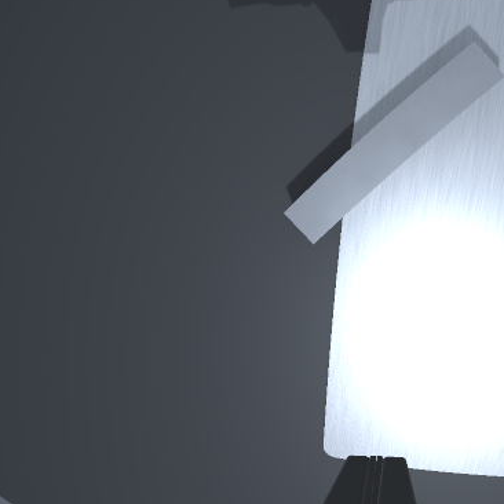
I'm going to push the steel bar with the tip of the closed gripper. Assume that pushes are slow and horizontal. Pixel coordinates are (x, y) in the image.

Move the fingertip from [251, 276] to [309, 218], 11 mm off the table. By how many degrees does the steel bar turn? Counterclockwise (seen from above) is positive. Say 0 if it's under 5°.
0
